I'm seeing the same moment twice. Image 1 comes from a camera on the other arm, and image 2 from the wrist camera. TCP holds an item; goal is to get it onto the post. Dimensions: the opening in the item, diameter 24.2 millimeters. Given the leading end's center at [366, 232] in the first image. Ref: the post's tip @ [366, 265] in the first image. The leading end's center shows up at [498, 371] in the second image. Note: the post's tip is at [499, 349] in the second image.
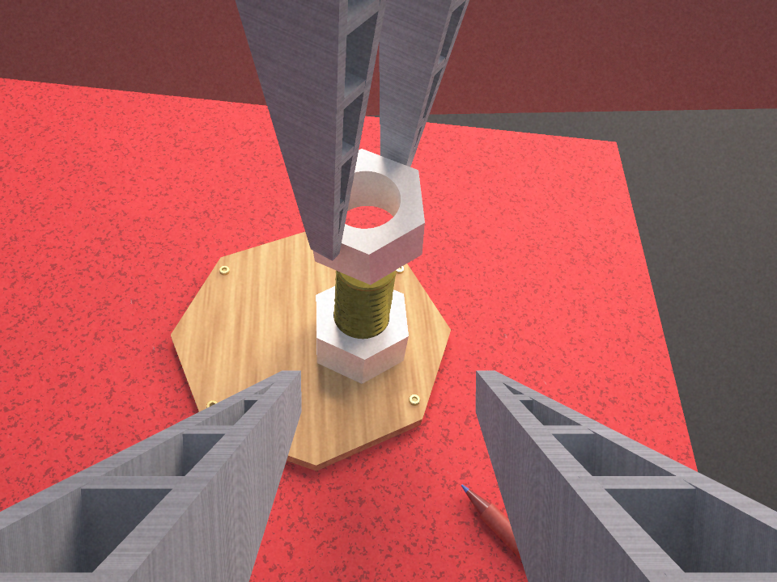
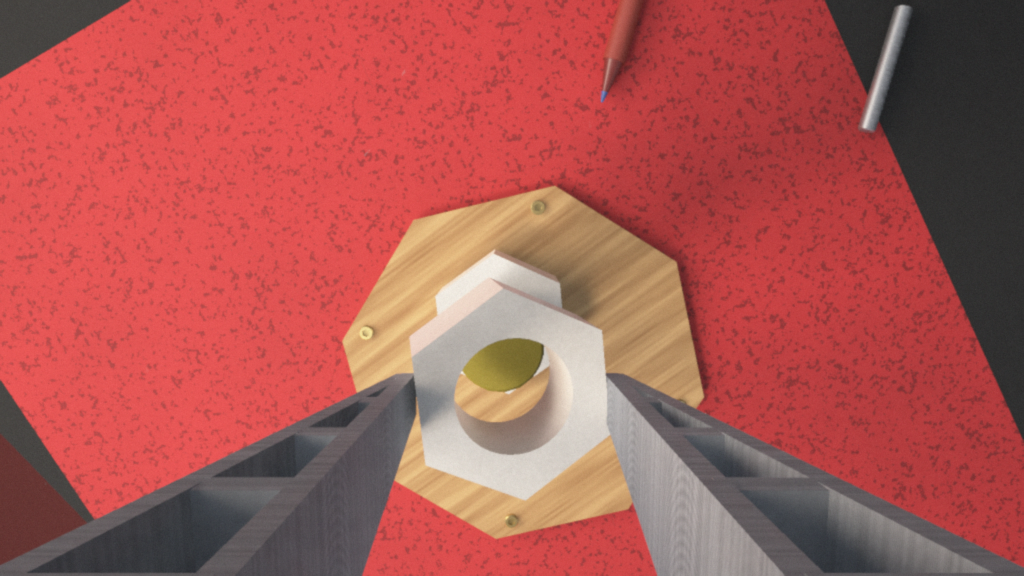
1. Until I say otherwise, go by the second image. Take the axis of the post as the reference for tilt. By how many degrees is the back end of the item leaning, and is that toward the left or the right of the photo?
10°, toward the right.
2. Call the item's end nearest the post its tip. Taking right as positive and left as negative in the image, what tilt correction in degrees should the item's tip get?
10°
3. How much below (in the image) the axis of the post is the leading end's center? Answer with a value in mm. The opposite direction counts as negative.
1.1
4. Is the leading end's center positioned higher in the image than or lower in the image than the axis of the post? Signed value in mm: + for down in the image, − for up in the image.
1.1
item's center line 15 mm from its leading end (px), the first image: [365, 208]
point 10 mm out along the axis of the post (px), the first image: [368, 248]
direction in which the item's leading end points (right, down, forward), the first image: [0.00, 0.48, 0.88]
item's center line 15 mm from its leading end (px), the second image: [510, 389]
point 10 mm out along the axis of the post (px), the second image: [499, 358]
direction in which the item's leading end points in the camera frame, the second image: [-0.17, -0.13, 0.98]
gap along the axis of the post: 18.4 mm
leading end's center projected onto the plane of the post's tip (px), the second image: [500, 353]
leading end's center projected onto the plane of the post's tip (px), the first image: [363, 264]
